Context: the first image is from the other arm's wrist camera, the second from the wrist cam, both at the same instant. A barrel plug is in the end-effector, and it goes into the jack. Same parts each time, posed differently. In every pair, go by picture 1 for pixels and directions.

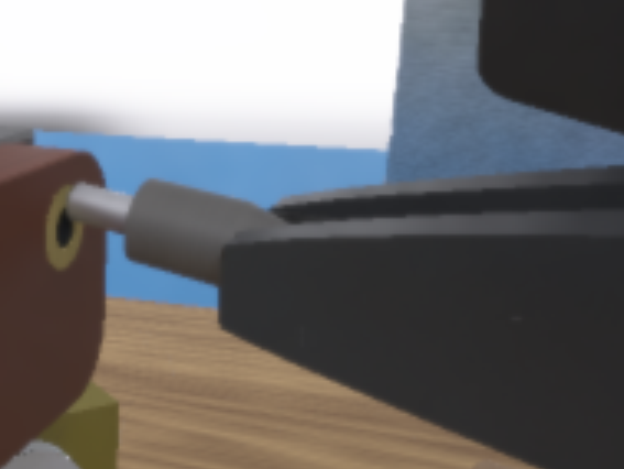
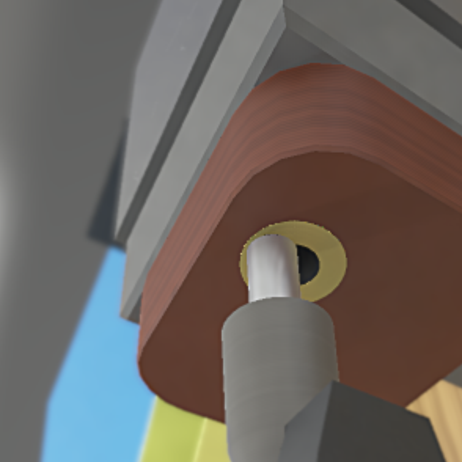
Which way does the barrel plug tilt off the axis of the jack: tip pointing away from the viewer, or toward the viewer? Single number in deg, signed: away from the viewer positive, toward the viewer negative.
2
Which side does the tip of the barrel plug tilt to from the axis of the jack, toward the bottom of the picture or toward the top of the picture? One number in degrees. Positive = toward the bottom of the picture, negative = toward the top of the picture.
-7
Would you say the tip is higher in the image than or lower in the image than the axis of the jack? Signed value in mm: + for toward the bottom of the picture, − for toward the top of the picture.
-4
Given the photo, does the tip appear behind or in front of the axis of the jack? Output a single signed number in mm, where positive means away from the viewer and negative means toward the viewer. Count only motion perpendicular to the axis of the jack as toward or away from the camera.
0

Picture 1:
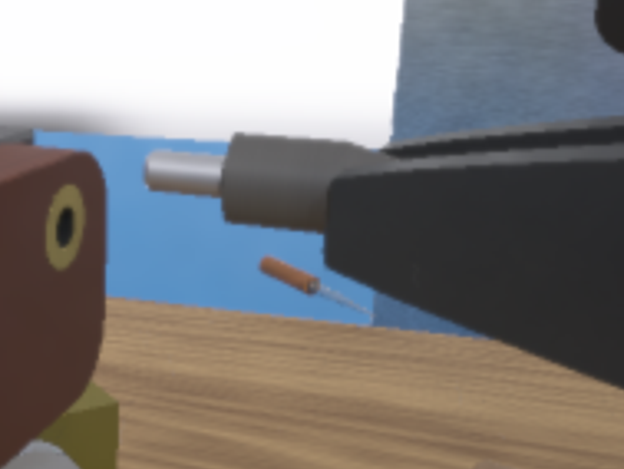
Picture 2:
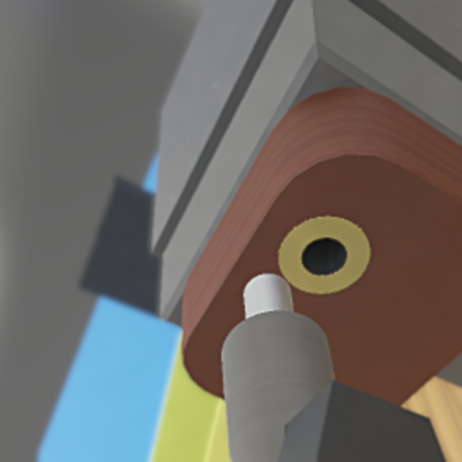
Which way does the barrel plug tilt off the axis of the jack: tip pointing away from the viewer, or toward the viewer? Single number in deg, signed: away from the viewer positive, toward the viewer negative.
-6
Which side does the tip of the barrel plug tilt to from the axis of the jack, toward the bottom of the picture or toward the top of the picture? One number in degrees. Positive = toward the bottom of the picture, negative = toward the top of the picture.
1
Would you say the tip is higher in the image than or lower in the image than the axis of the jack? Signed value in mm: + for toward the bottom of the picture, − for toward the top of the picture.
-9
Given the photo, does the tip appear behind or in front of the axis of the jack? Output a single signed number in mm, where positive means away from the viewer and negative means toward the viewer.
-2

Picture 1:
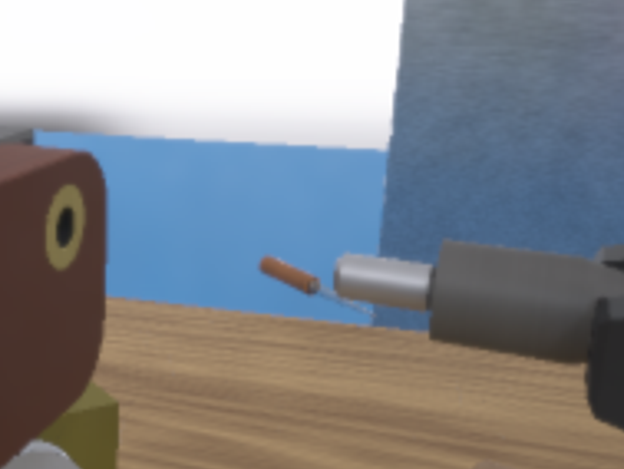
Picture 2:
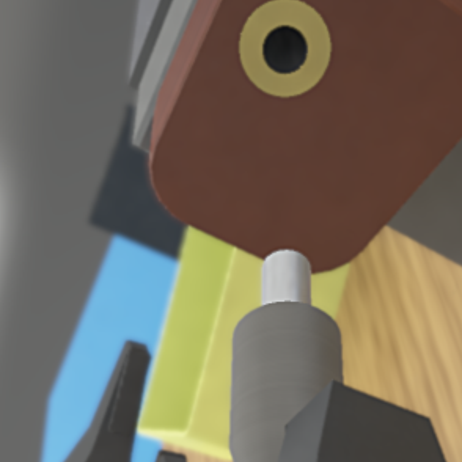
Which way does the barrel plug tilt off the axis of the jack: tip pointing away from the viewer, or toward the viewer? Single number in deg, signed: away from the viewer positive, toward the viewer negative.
0
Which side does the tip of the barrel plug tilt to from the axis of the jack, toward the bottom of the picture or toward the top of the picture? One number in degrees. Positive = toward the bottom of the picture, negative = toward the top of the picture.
0
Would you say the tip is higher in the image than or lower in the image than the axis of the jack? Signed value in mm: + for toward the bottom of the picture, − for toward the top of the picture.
1
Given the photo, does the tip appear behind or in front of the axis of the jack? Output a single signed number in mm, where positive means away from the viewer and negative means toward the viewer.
-1

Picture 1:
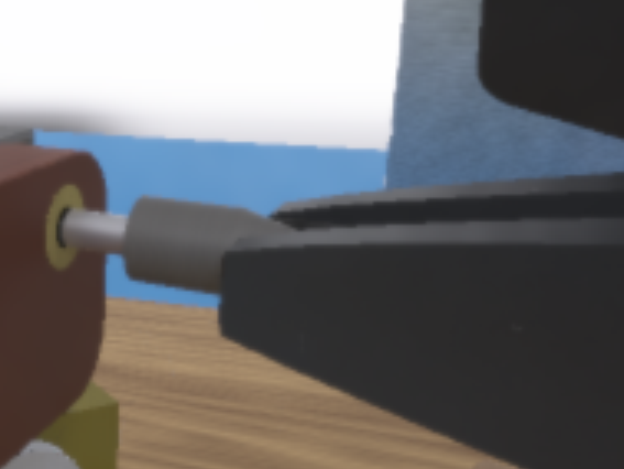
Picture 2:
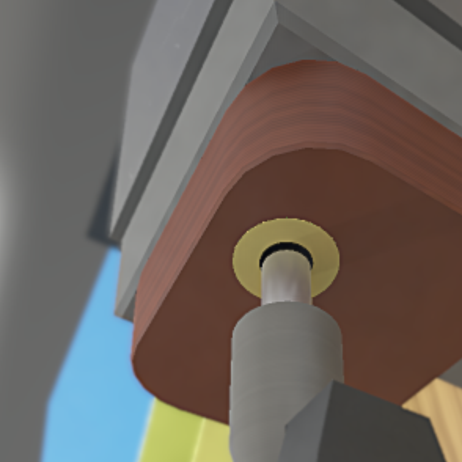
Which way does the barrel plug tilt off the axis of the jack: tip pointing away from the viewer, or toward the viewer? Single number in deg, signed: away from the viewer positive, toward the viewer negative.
0
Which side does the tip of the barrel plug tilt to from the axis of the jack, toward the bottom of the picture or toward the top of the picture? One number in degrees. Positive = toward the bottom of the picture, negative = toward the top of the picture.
0
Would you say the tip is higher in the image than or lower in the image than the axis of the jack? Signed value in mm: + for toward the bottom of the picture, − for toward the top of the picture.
0
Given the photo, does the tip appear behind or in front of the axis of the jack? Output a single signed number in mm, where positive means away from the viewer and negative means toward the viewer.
0

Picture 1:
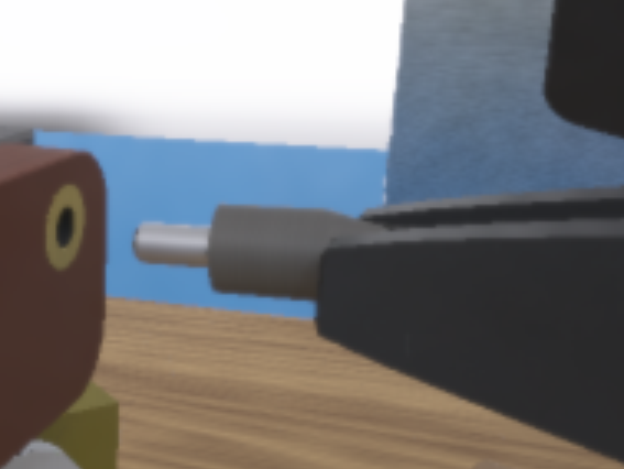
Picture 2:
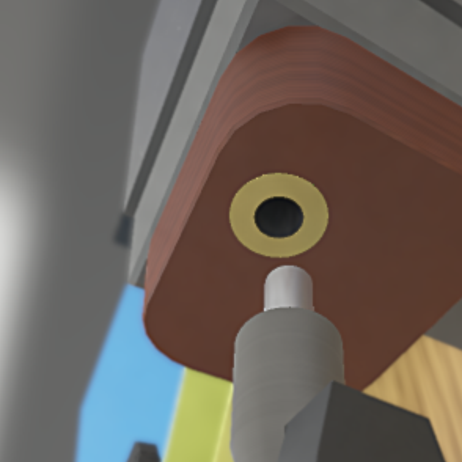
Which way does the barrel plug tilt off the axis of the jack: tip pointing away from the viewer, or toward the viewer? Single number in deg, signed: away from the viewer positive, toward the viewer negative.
-4
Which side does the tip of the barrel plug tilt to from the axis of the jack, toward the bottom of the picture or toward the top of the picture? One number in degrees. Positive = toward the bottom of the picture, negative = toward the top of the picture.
4
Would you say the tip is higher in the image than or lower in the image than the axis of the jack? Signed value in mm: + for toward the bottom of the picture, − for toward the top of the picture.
1
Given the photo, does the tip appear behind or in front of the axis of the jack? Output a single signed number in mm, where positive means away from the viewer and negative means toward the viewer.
1
